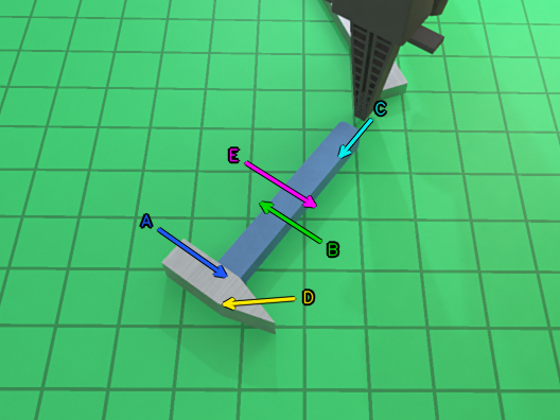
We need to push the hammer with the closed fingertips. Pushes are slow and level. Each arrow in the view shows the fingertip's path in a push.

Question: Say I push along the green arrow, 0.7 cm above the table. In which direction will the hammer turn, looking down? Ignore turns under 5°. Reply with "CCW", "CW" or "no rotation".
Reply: CCW
